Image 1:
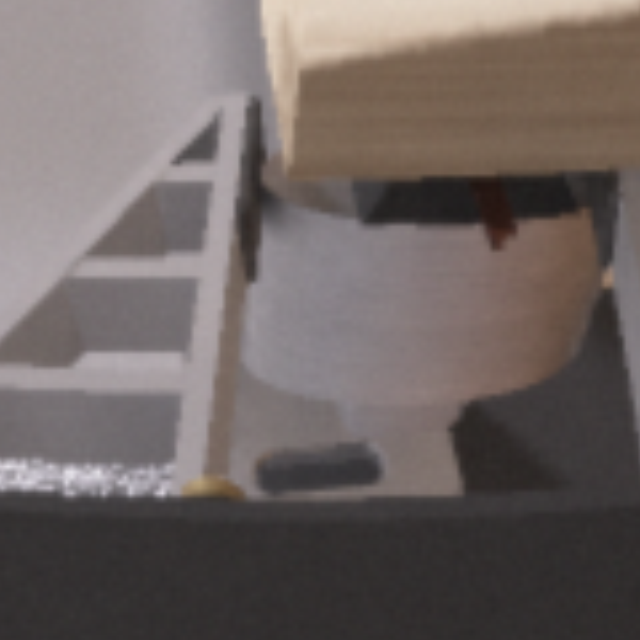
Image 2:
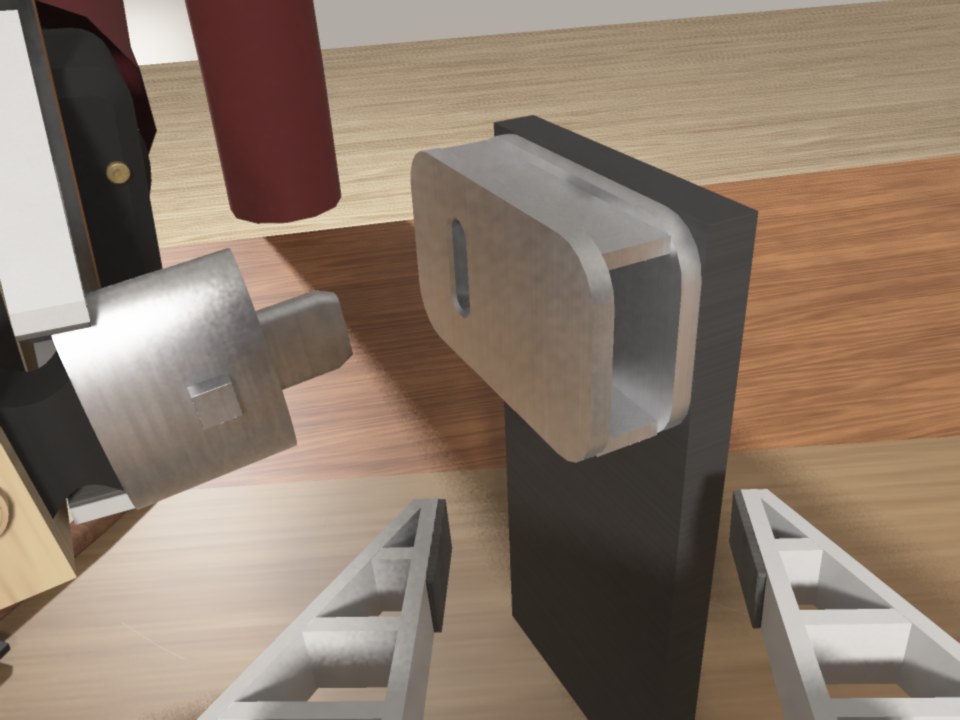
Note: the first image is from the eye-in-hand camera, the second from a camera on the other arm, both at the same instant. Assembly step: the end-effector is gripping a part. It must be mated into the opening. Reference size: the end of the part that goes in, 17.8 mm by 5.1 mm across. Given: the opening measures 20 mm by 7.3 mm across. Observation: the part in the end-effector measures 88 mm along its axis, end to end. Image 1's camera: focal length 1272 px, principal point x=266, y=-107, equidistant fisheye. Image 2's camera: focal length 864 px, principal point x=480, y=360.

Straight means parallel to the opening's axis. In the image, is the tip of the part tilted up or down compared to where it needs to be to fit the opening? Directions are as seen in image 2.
up
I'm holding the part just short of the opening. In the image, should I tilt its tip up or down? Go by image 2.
Down
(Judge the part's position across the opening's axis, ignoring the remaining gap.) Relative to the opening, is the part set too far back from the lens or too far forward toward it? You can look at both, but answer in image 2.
Too far back from the lens, 12.5 mm.
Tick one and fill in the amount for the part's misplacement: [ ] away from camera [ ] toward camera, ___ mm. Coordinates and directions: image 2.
Away from camera, 12.5 mm
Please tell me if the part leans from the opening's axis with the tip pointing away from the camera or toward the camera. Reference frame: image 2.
Toward
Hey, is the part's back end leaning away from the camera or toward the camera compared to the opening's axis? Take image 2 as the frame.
Away
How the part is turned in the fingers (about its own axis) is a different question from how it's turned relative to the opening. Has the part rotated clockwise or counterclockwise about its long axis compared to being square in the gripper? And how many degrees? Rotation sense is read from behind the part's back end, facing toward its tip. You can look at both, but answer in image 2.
Counterclockwise, 9°
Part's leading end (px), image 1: x=397, y=423
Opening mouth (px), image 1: x=319, y=468
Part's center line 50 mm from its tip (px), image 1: x=457, y=171
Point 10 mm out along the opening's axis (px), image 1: x=319, y=433
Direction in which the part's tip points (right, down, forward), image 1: [-0.07, 0.86, 0.51]
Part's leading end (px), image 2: x=343, y=324
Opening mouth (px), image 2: x=458, y=268
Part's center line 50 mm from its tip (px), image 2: x=94, y=415
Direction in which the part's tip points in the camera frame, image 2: [0.88, -0.35, 0.31]
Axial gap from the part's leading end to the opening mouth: 22.7 mm
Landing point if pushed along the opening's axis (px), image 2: x=443, y=297
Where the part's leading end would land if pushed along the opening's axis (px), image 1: x=392, y=505
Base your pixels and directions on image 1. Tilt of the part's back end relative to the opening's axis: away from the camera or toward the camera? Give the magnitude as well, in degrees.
Away, 1°
